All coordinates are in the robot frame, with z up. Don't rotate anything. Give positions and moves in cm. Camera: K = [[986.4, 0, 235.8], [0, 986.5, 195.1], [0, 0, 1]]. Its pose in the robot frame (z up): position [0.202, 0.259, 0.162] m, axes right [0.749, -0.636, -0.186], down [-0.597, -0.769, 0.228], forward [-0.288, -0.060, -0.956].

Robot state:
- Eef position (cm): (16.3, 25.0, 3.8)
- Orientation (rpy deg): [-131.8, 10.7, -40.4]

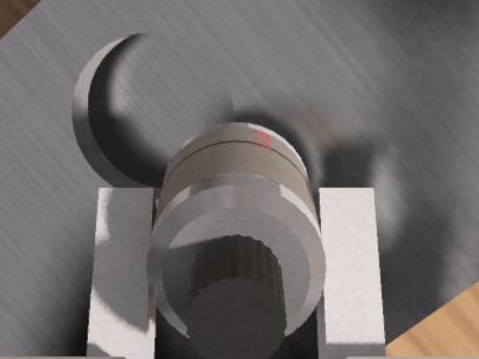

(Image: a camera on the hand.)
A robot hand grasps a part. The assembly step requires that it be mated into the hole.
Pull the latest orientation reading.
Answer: [-131.8, 10.7, -40.4]
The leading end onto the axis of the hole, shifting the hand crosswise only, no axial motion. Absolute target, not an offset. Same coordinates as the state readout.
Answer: (15.9, 26.6, 3.8)
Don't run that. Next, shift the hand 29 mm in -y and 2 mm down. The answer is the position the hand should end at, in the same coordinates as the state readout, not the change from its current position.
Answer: (16.3, 22.1, 3.6)
